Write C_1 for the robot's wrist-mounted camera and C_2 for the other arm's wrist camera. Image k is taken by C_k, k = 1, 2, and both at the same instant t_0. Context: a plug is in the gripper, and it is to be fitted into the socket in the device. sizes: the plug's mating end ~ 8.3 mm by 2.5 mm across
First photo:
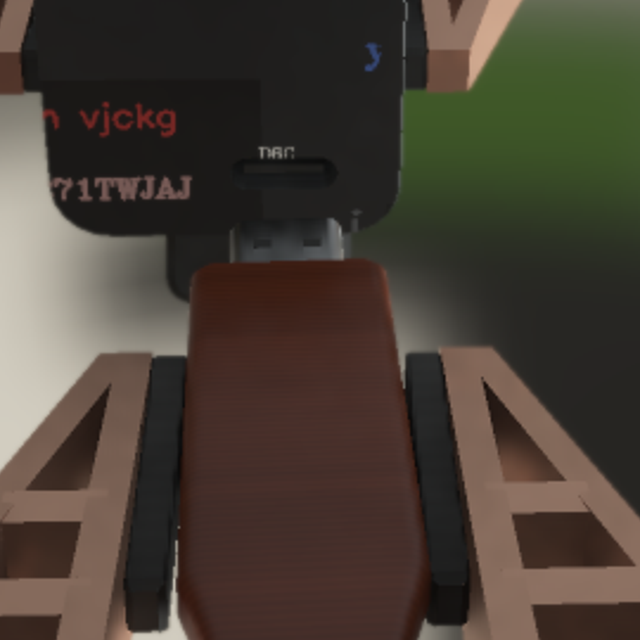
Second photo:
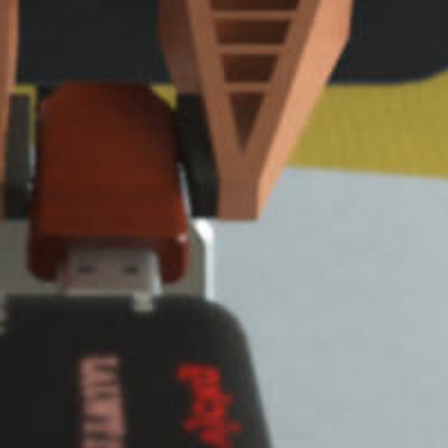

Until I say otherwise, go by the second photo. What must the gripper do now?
Shift the plug 1.9 mm closer to the camera. Then push it straight in.
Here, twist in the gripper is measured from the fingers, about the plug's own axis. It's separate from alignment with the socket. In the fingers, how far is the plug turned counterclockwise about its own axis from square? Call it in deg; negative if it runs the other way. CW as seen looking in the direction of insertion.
0.0
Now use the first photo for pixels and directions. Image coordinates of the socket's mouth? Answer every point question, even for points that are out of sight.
(283, 173)
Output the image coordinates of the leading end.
(286, 230)
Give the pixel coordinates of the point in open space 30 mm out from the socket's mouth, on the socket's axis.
(280, 429)
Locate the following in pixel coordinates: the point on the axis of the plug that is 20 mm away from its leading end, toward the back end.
(295, 415)
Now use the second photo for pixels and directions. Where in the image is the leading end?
(108, 305)
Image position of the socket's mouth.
(111, 366)
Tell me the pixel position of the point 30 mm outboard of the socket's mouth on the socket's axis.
(97, 172)
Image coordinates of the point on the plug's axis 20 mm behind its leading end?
(106, 186)
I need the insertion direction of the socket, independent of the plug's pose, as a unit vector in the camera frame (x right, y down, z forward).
[0.00, 0.41, -0.91]
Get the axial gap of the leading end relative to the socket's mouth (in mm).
10.8
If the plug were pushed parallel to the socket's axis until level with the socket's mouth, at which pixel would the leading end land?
(114, 388)
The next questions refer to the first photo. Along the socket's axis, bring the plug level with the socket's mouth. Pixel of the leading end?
(286, 154)
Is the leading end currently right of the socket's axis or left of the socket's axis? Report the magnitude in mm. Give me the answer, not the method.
0.2 mm right
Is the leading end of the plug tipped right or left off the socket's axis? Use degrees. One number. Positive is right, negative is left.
-1.9
